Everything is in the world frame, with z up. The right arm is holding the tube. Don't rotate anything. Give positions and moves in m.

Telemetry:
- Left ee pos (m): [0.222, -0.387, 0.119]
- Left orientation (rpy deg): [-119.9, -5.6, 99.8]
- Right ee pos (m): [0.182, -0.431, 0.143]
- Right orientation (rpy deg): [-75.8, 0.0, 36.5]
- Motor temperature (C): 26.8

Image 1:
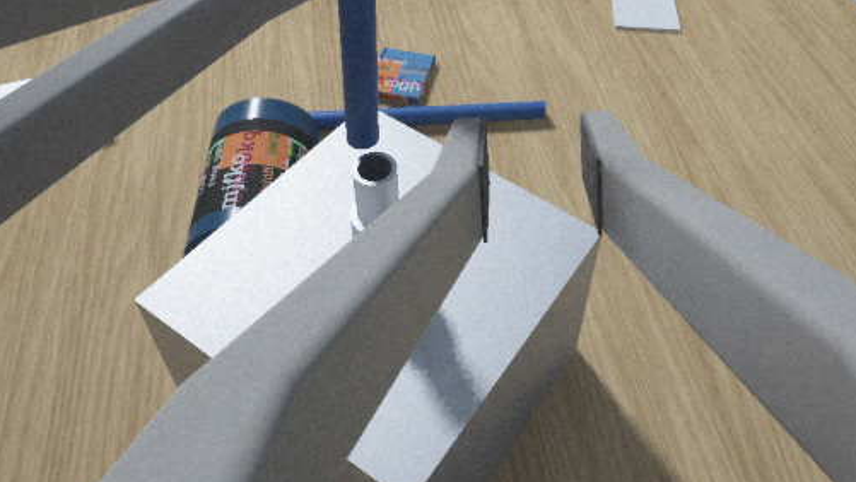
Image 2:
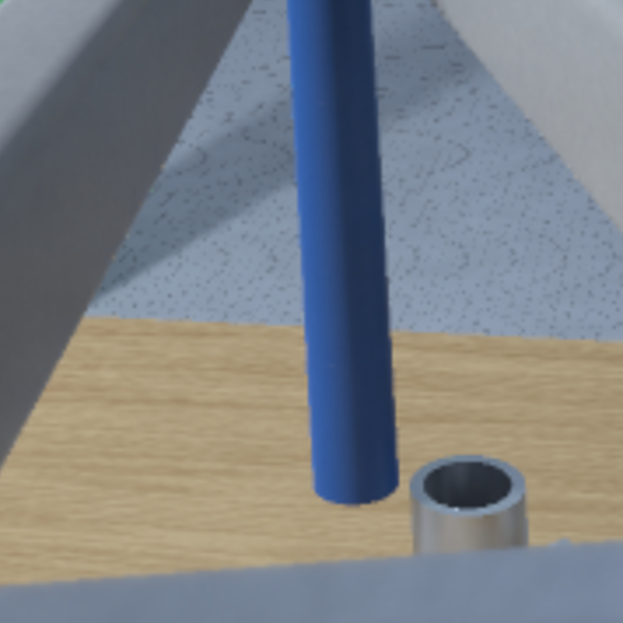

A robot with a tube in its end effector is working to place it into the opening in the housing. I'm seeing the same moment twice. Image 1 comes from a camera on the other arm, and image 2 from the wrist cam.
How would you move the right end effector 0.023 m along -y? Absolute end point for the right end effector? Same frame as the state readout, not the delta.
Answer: [0.182, -0.454, 0.143]
